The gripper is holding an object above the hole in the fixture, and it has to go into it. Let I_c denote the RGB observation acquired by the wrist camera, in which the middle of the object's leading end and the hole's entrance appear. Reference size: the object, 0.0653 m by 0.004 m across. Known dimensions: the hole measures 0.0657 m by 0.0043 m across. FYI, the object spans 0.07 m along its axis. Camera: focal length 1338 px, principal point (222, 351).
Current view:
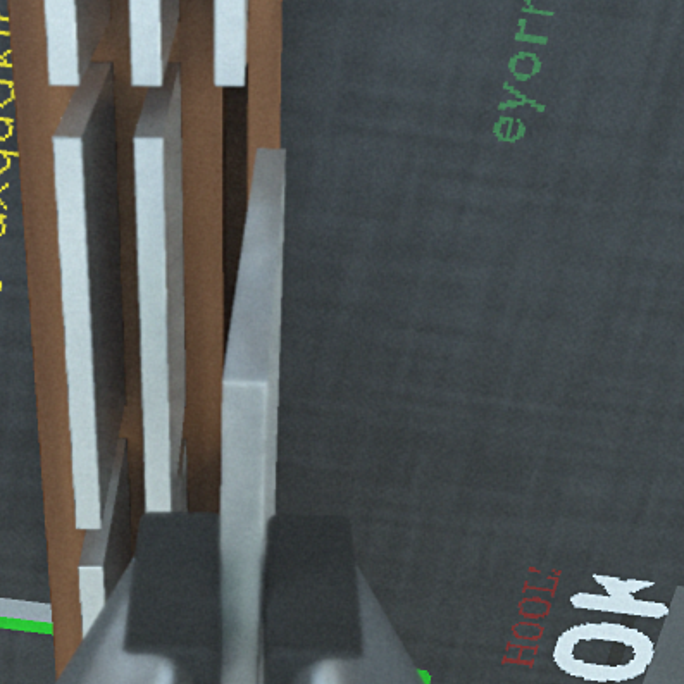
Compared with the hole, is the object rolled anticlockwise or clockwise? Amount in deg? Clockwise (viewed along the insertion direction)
1° clockwise
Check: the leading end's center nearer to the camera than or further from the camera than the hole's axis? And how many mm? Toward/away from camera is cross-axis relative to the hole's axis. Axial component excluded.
0.8 mm further
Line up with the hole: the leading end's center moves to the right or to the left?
Left
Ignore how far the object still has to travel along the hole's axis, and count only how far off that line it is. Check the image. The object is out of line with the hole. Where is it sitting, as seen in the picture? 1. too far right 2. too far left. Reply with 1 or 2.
1
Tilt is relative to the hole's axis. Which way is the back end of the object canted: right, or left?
It's canted left.
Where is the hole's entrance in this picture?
(234, 245)
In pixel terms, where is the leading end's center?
(265, 358)
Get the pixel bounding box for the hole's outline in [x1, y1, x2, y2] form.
[222, 63, 247, 407]
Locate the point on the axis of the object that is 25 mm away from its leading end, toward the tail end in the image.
(258, 442)
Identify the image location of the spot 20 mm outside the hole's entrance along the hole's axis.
(232, 290)
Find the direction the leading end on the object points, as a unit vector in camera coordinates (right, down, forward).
[0.07, -0.44, 0.89]
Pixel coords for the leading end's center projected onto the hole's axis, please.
(229, 352)
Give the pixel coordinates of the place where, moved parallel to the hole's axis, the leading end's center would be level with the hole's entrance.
(265, 250)
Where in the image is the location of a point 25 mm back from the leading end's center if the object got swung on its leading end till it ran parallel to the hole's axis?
(266, 441)
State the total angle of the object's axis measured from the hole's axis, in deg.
2
